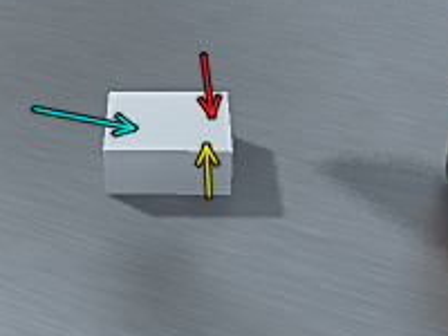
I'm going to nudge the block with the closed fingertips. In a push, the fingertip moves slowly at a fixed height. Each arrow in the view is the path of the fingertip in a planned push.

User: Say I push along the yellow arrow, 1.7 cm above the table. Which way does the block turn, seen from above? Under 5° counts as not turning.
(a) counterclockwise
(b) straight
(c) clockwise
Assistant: a
